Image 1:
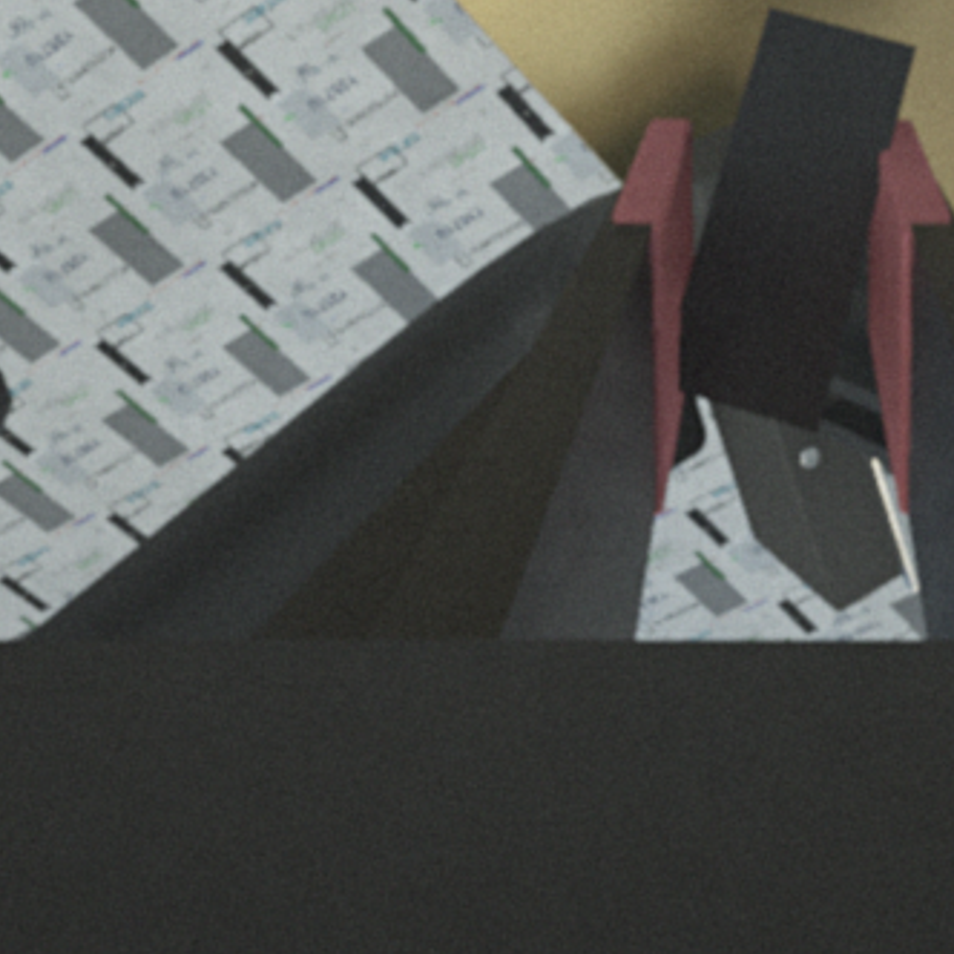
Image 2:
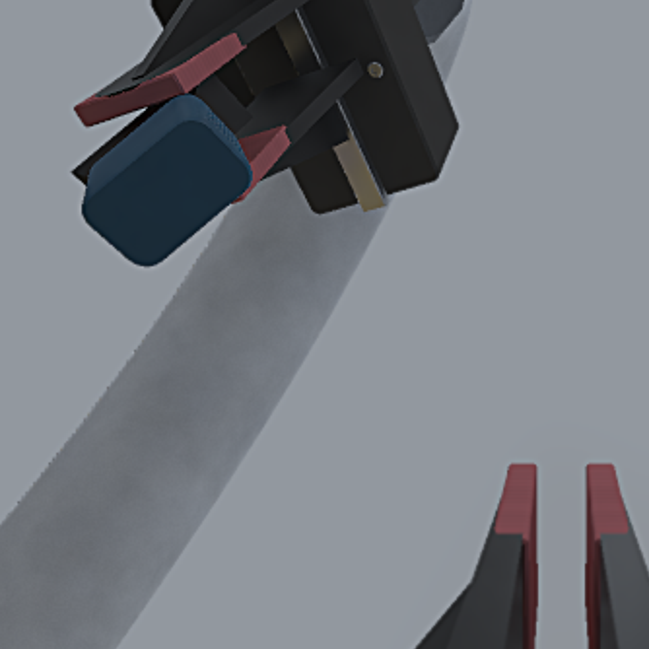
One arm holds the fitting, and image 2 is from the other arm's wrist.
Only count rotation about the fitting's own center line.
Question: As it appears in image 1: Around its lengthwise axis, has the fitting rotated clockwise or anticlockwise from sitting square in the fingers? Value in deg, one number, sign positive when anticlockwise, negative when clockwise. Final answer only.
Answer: -15.7

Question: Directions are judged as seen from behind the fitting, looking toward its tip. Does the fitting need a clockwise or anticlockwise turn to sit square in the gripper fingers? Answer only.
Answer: Anticlockwise

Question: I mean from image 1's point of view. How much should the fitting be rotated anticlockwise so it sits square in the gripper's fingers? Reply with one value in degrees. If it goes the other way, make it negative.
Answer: 15.7

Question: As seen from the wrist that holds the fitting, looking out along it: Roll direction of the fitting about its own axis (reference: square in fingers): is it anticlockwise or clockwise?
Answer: Clockwise
